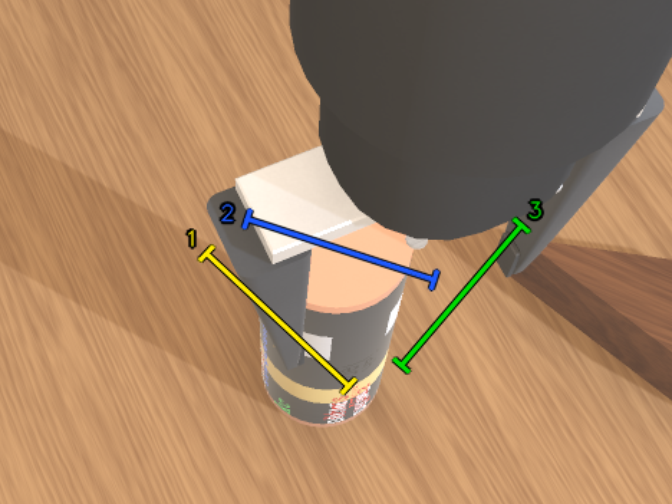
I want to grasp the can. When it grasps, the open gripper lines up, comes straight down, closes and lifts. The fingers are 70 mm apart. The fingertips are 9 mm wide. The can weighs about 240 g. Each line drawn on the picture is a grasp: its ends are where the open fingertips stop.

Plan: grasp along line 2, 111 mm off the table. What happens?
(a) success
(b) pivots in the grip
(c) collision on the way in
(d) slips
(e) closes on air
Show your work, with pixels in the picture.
Open fingertips: [247, 218] and [434, 279]
Way in: clear.
The fingers overlap it by 23 mm from their tips.
Width at the pads: 52 mm
Once gripped, the pads press on it about 5° from head-on.
Weight: about 240 g
Center of mass: [327, 311], 6 mm horizontally from the middle of where it's gripped
The pads can hold that.
Answer: a
